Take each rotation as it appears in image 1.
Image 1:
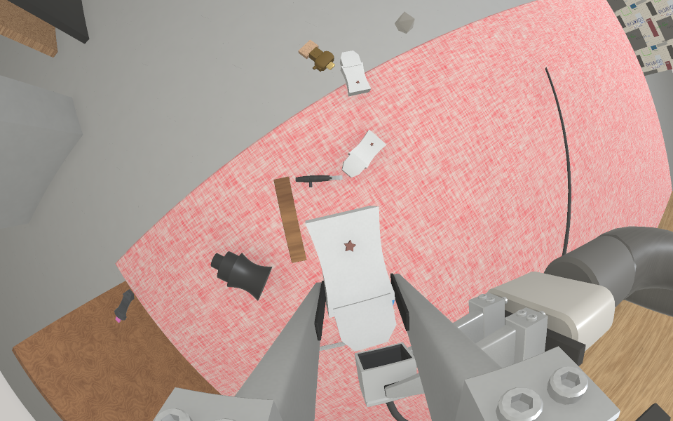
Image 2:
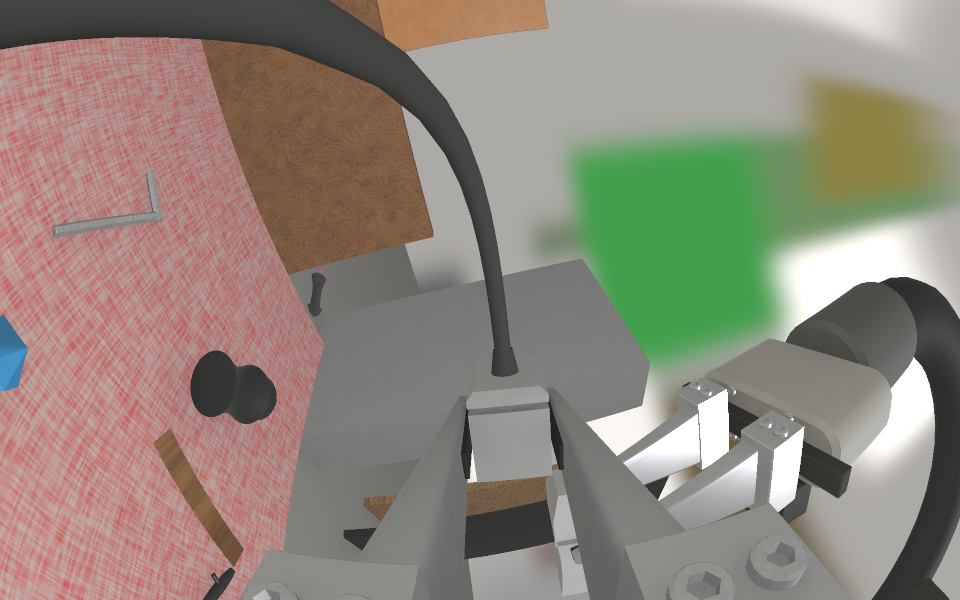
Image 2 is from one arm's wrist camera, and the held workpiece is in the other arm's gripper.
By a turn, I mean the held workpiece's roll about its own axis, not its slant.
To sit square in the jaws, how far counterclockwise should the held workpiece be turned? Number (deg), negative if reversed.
-10
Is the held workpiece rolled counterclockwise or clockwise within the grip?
counterclockwise
